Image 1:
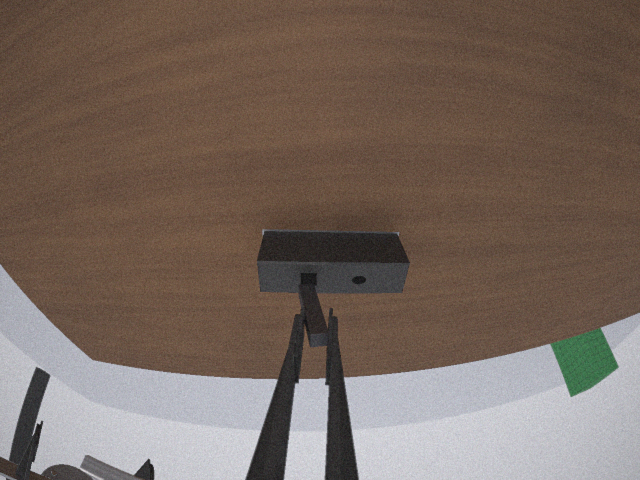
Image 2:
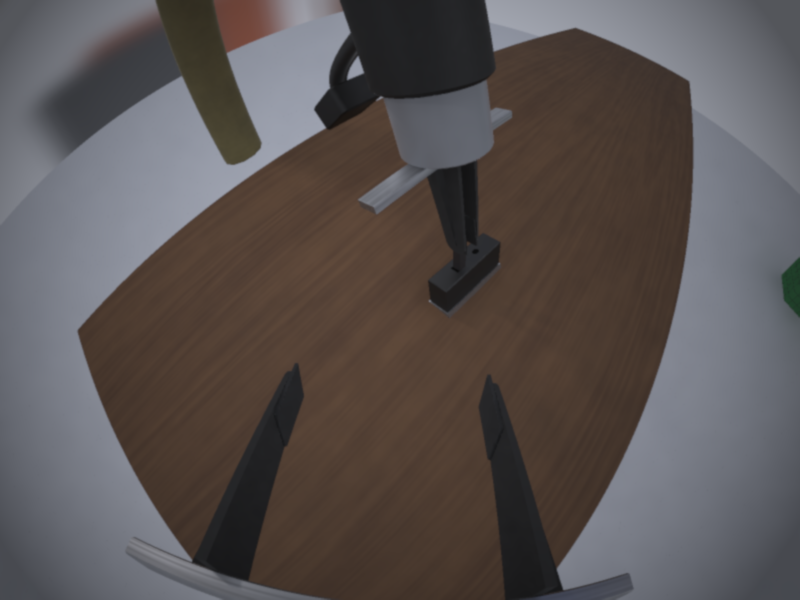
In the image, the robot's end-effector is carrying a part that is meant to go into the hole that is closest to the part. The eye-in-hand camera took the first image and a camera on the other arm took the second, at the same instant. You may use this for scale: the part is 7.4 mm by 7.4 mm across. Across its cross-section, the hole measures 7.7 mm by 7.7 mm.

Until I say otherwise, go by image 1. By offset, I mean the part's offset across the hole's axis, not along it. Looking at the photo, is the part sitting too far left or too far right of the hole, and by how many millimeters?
Too far left, 1 mm
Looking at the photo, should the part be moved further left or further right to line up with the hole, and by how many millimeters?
Further right, 1 mm
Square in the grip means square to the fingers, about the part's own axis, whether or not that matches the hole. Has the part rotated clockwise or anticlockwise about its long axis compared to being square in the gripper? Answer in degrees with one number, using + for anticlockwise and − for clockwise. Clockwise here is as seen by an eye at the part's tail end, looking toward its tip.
0
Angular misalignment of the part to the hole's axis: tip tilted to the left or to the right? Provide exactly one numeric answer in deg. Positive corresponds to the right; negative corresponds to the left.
-9
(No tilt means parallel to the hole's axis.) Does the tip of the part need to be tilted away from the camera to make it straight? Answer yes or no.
no
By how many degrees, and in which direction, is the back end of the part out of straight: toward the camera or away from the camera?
6°, toward the camera
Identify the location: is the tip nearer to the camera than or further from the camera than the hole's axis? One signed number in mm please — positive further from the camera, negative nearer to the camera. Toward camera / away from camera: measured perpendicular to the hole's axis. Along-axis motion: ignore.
3
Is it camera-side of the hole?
No.
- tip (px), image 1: [306, 289]
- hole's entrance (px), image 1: [308, 279]
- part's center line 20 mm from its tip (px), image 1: [313, 316]
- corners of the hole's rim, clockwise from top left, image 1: [300, 273], [316, 273], [316, 285], [300, 285]
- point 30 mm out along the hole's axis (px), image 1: [308, 325]
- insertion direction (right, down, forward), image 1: [-0.02, -0.53, 0.84]
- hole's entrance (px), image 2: [457, 267]
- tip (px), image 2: [459, 266]
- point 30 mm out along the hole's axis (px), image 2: [456, 240]
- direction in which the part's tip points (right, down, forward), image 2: [0.10, 0.76, 0.65]
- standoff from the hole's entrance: 4 mm
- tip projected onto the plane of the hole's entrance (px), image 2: [459, 270]
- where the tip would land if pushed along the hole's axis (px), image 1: [306, 284]
